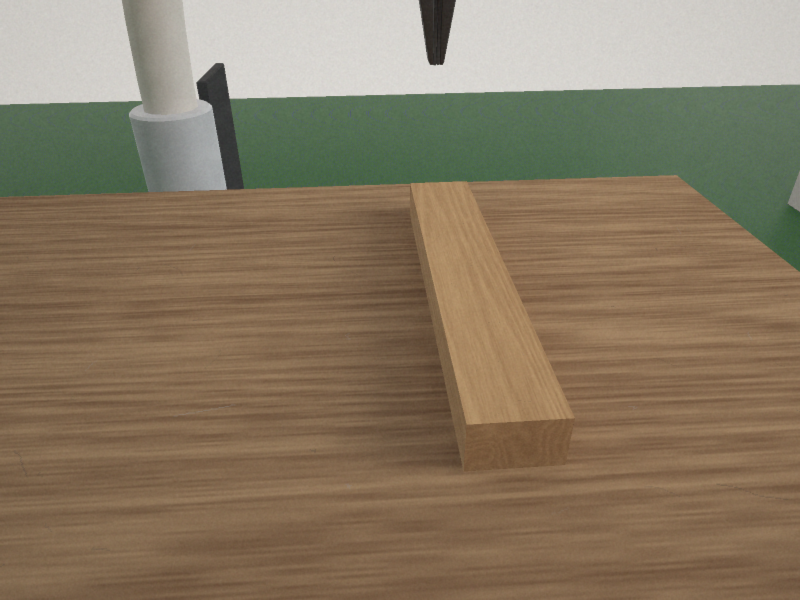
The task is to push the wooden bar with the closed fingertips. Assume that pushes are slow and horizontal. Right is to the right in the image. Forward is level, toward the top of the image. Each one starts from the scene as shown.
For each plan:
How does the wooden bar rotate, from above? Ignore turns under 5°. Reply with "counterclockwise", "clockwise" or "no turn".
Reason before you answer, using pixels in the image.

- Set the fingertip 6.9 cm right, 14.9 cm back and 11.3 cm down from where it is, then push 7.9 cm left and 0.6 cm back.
Center of mass: (465, 283)
Path: (604, 400) to (425, 410)
Looking along the push, its line passes 10.7 cm left of the center of mass.
Pushing on the left turns it clockwise.
Answer: clockwise

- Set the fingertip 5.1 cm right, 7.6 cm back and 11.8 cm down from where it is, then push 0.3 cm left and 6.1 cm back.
Center of mass: (465, 283)
Path: (531, 316) to (549, 390)
Looking along the push, its line passes 3.5 cm left of the center of mass.
The fingertip meets that side 83° from head-on, so it slides along it, and the force ends up near the center of mass.
Answer: no turn

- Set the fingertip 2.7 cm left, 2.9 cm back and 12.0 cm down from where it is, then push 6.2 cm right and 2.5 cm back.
Center of mass: (465, 283)
Path: (389, 277) to (495, 298)
Looking along the push, its line passes 0.1 cm right of the center of mass.
That leaves almost no lever to turn it.
Answer: no turn

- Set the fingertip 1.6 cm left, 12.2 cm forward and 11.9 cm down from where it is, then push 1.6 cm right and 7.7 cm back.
Center of mass: (465, 283)
Path: (406, 184) to (428, 224)
The line of the push goes through the center of mass.
That leaves almost no lever to turn it.
Answer: no turn

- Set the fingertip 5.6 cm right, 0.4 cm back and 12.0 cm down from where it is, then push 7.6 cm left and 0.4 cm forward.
Center of mass: (465, 283)
Path: (517, 258) to (401, 256)
Looking along the push, its line passes 4.3 cm right of the center of mass.
Pushing on the right turns it counterclockwise.
Answer: counterclockwise

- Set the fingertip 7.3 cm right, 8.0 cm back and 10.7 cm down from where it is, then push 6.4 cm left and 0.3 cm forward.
Center of mass: (465, 283)
Path: (574, 303) to (454, 301)
Looking along the push, its line passes 3.2 cm left of the center of mass.
Pushing on the left turns it clockwise.
Answer: clockwise

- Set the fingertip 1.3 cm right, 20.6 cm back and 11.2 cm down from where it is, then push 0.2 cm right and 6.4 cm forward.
Center of mass: (465, 283)
Path: (495, 507) to (480, 388)
The line of the push goes through the center of mass.
That leaves almost no lever to turn it.
Answer: no turn

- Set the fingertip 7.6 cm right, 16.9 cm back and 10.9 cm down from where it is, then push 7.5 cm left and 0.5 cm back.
Center of mass: (465, 283)
Path: (635, 426) to (453, 437)
Looking along the push, its line passes 12.7 cm left of the center of mass.
Pushing on the left turns it clockwise.
Answer: clockwise
